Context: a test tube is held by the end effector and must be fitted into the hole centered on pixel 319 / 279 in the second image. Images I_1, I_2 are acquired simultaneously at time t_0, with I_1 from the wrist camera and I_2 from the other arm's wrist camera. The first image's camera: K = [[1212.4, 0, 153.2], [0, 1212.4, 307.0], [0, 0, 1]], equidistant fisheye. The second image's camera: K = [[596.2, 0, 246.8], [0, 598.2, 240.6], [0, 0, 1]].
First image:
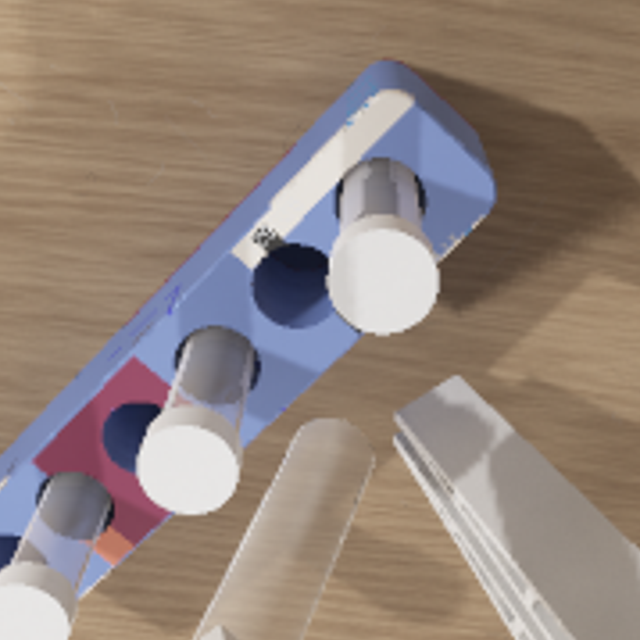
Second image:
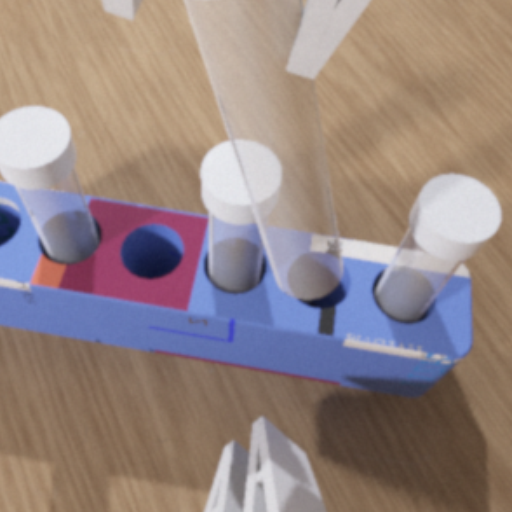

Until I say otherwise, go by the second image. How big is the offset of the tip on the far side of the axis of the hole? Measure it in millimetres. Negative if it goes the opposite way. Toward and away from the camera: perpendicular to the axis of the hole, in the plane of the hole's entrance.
-17.1

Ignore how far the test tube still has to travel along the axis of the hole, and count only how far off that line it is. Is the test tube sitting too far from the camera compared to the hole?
No

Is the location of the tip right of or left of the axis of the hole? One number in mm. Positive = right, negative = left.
-2.6

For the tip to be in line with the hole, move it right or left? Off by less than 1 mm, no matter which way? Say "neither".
Right

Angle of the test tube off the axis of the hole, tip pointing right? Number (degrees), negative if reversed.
16

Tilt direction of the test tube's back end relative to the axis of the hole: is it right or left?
Left
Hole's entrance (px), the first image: [296, 286]
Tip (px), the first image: [335, 448]
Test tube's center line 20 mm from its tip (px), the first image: [300, 526]
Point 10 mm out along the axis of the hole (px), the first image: [293, 307]
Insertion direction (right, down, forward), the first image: [0.16, -0.37, 0.91]
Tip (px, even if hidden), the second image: [309, 272]
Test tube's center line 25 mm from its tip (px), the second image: [289, 190]
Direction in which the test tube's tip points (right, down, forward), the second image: [0.21, 0.58, 0.79]
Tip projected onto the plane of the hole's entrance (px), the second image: [290, 334]
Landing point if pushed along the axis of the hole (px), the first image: [340, 363]
